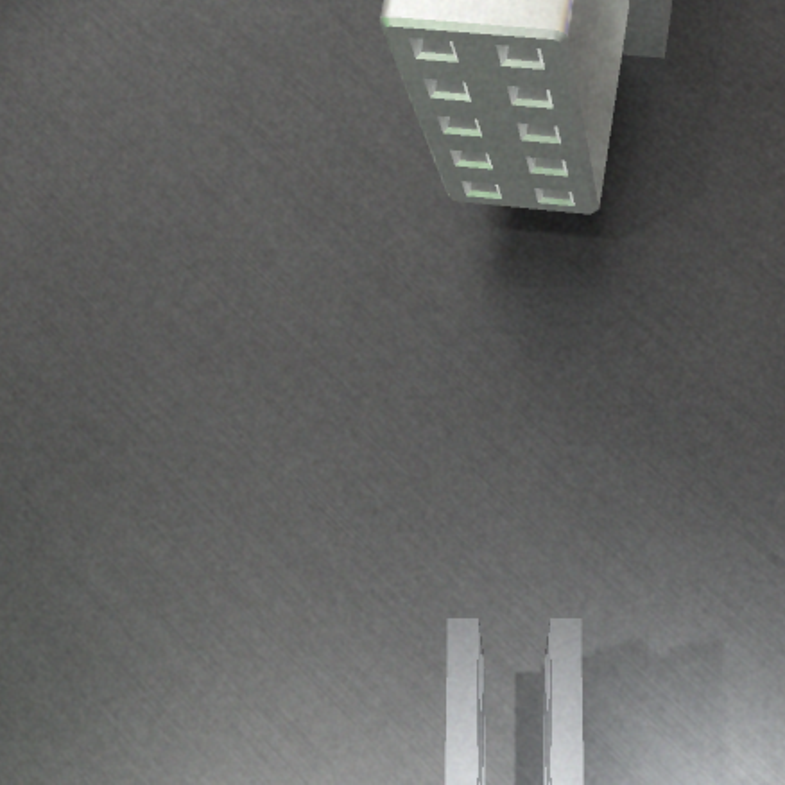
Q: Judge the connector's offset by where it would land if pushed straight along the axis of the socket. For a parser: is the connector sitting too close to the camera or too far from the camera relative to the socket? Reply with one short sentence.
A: It is too close to the camera.
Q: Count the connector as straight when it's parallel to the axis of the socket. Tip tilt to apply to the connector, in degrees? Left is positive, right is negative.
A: -9°
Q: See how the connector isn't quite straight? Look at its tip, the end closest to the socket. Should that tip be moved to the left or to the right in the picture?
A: Right
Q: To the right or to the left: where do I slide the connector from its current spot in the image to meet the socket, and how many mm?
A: To the left, 5.8 mm
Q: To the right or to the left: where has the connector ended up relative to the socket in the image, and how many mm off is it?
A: To the right, 5.8 mm
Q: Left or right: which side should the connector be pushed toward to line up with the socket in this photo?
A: left
